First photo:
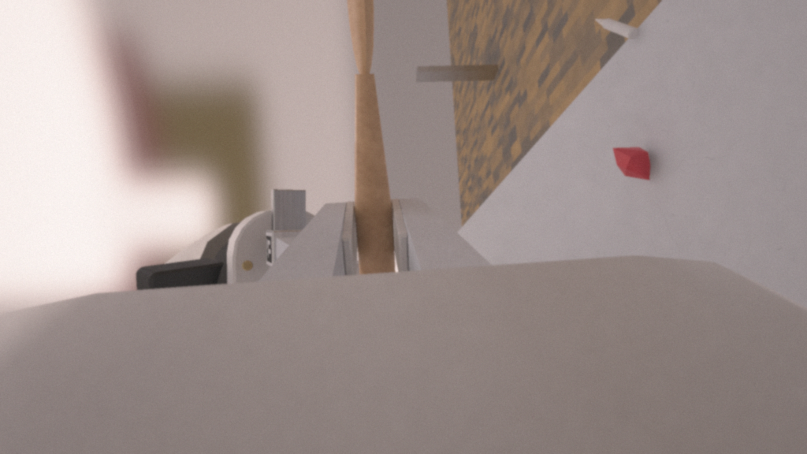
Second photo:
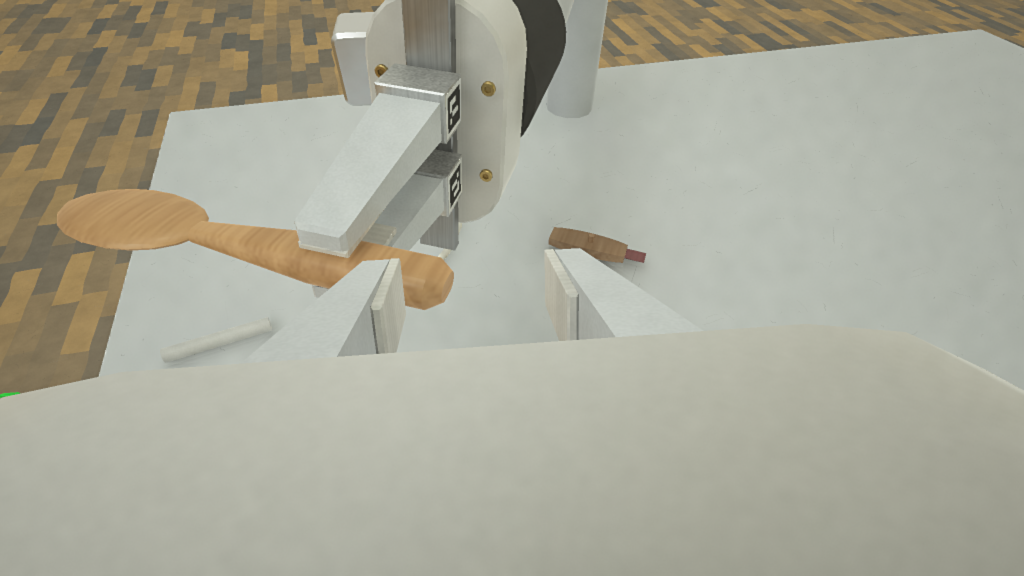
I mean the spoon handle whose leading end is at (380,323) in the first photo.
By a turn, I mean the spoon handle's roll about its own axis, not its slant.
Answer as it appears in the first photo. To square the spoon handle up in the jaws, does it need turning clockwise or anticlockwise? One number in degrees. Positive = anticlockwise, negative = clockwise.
-4
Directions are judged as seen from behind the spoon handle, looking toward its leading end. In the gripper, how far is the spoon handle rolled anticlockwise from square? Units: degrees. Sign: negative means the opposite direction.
4
